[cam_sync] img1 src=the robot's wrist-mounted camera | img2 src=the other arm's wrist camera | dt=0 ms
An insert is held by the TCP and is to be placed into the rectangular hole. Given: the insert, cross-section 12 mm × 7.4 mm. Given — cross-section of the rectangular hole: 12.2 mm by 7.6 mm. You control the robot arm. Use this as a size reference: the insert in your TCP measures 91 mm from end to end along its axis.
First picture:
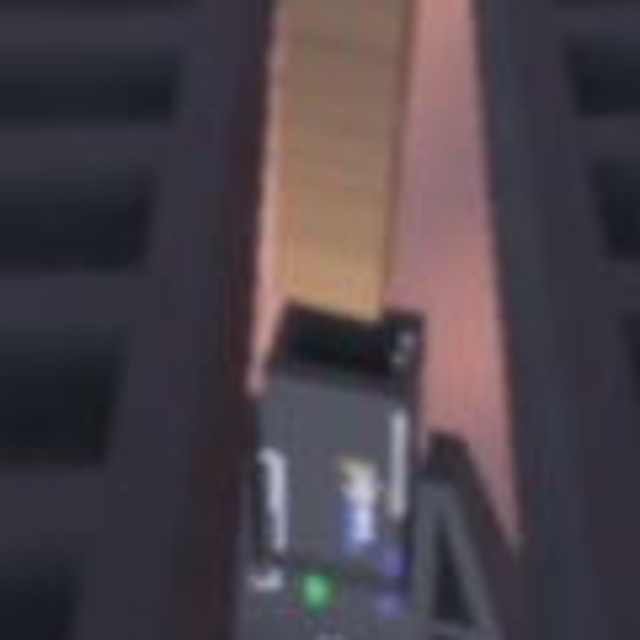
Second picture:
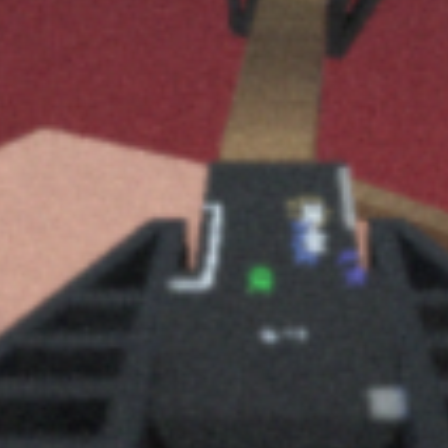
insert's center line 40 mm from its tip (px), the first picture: [350, 14]
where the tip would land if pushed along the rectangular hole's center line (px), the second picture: [264, 212]
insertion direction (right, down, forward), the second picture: [0.00, 0.43, -0.90]
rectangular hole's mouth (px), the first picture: [344, 342]
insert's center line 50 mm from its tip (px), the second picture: [286, 54]
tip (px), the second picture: [265, 185]
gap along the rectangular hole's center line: 8.9 mm
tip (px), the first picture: [333, 279]

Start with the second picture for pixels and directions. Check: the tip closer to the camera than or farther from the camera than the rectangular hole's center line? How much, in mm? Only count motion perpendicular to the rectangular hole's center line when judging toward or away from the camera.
farther, 0.7 mm

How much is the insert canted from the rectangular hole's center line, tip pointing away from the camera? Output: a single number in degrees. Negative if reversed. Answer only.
4
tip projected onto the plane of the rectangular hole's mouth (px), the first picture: [333, 334]
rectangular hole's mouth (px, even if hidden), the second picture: [277, 207]

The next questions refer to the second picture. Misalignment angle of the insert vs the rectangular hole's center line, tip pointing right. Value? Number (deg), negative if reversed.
-3
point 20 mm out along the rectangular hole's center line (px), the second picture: [277, 150]
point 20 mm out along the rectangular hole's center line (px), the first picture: [345, 213]

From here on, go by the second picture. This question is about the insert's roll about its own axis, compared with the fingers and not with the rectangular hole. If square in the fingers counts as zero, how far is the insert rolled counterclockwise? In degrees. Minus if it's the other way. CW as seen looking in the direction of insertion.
-15
